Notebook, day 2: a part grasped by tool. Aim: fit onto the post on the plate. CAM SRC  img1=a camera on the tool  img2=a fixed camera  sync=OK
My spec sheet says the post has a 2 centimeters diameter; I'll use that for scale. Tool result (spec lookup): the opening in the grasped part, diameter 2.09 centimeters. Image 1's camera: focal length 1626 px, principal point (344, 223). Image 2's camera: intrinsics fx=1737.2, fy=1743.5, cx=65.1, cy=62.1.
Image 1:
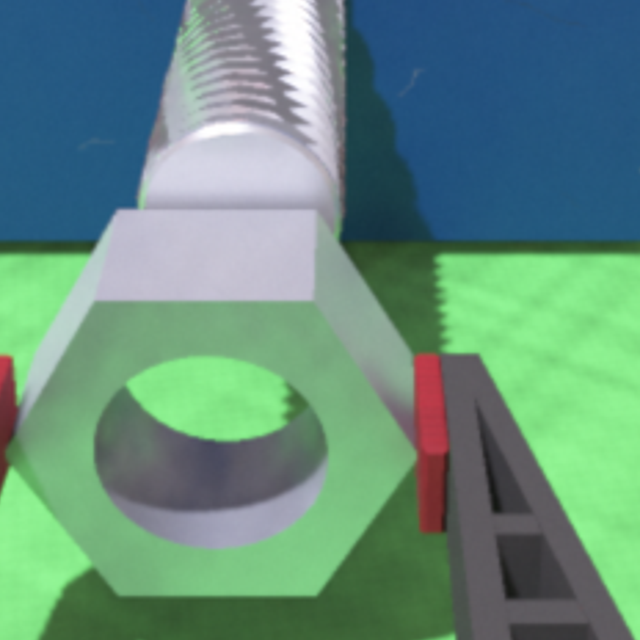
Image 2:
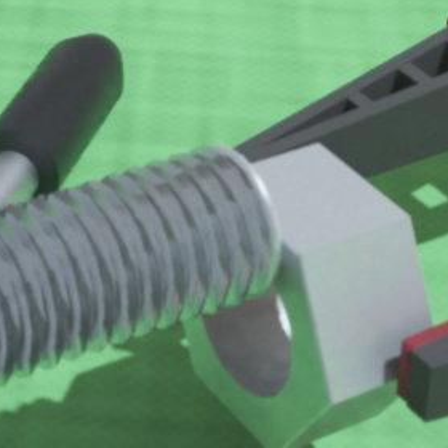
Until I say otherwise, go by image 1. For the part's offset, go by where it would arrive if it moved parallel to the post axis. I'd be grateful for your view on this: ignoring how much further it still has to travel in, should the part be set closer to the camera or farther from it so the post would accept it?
closer
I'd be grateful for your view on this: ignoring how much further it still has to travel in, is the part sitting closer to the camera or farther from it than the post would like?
farther
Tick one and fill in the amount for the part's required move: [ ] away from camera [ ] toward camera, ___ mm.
Toward camera, 14.5 mm
